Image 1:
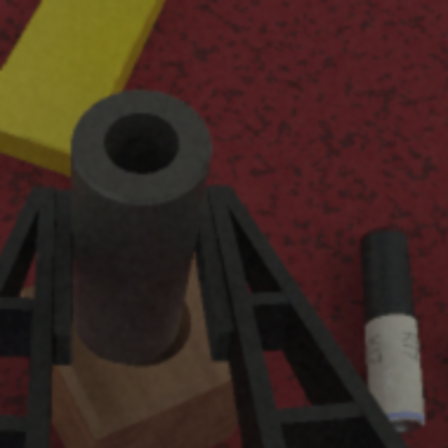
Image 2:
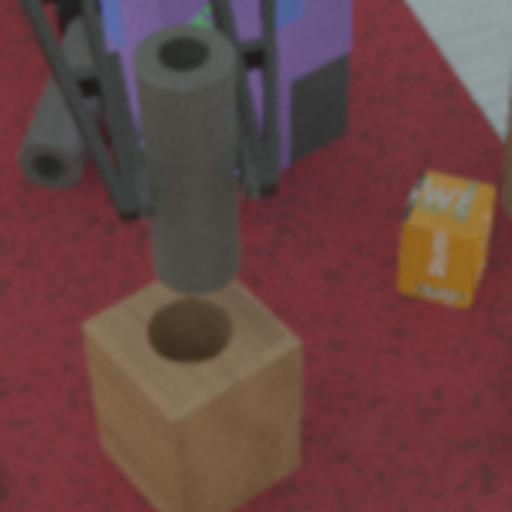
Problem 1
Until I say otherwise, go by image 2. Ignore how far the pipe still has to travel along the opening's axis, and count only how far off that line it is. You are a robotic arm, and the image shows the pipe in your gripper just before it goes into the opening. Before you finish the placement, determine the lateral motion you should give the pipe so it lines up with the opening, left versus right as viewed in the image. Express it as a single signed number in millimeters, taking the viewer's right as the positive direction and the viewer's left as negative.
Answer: -2.2 mm

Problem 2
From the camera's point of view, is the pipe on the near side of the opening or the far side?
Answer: The far side.

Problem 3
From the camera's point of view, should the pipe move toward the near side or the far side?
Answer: Toward the near side.

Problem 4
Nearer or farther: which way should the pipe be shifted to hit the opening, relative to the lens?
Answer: Nearer
